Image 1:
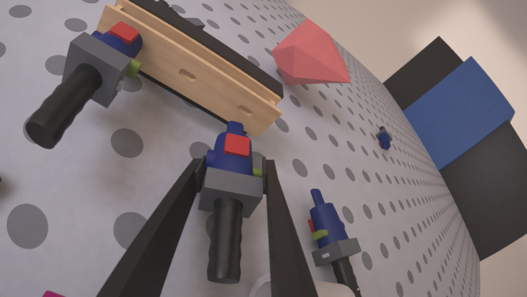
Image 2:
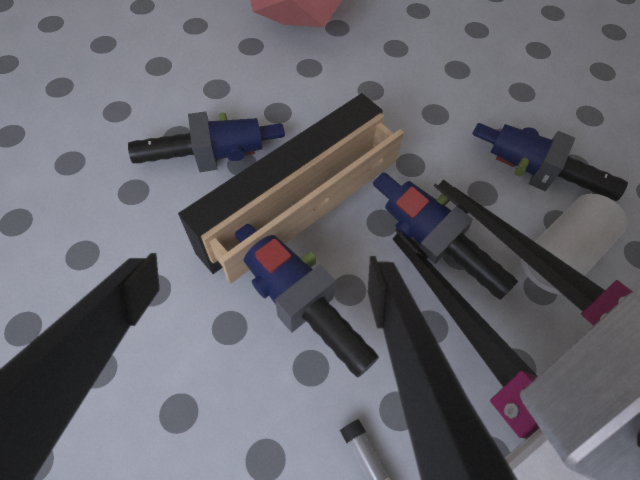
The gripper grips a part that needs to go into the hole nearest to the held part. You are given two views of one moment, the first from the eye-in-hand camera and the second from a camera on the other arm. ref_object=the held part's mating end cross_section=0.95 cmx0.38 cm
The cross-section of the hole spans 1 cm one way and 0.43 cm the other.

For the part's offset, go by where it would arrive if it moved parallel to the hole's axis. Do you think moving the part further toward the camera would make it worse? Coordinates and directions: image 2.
No

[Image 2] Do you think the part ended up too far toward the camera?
No

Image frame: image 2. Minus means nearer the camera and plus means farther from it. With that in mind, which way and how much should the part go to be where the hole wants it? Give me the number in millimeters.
-8 mm

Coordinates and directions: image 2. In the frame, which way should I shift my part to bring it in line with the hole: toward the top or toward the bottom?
top

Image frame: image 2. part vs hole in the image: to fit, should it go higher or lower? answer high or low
high

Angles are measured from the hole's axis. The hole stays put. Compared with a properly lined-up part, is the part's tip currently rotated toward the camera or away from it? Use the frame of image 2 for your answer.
The tip is rotated 4° toward the camera.

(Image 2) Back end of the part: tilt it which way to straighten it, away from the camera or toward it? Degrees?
Toward the camera, 4°

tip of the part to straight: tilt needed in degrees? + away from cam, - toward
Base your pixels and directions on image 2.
+4°
